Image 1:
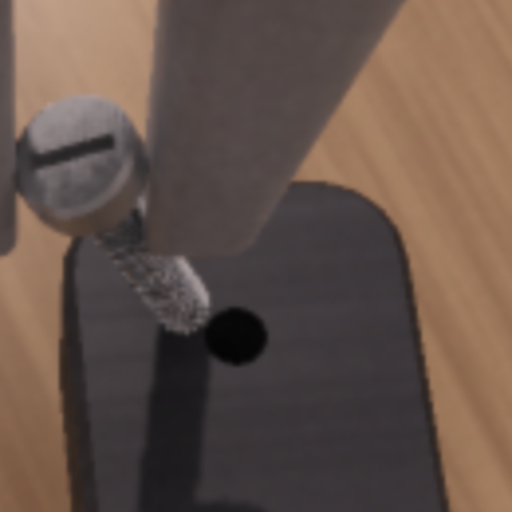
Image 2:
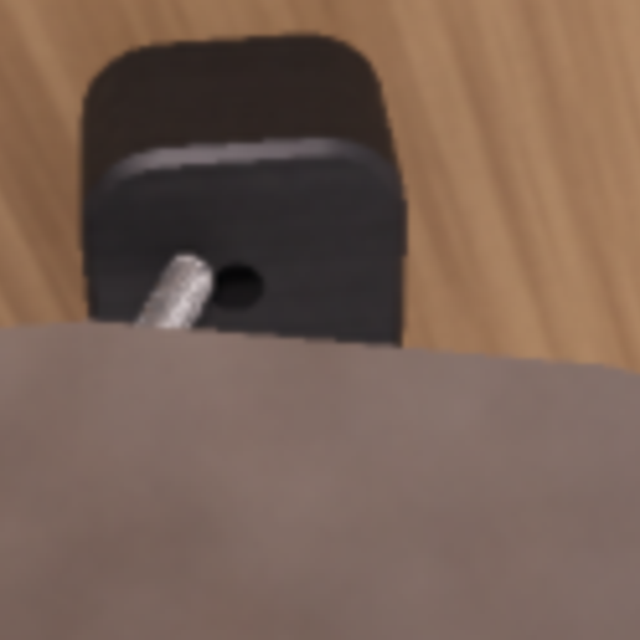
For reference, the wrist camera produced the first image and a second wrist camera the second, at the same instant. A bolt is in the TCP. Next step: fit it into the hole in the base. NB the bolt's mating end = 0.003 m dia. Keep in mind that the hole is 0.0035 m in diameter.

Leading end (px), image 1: (185, 309)
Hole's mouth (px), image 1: (236, 336)
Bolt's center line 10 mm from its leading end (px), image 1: (131, 235)
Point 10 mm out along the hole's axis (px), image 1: (263, 245)
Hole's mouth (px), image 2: (236, 287)
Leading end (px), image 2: (190, 275)
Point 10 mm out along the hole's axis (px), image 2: (245, 386)
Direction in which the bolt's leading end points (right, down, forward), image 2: [0.35, -0.67, 0.65]
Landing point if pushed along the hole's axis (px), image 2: (190, 269)
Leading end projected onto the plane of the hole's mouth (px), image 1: (183, 314)
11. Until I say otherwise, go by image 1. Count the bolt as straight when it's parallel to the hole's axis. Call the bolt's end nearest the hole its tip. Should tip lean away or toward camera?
toward
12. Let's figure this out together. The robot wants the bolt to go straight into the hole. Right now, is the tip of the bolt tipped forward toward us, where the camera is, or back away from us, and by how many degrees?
Back away from us, 10 degrees.
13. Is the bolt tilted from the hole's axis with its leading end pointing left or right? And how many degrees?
19° right
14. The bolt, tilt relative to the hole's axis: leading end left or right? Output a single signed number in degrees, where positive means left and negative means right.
-19
